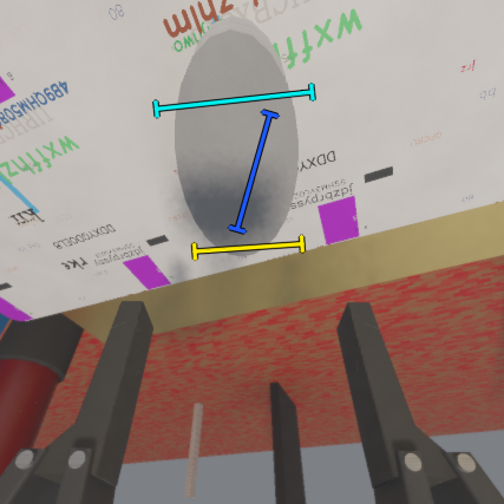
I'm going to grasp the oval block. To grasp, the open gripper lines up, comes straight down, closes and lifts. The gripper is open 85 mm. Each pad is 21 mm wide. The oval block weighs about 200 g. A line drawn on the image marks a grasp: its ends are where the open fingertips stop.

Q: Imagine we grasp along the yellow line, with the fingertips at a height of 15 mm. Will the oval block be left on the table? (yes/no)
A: yes
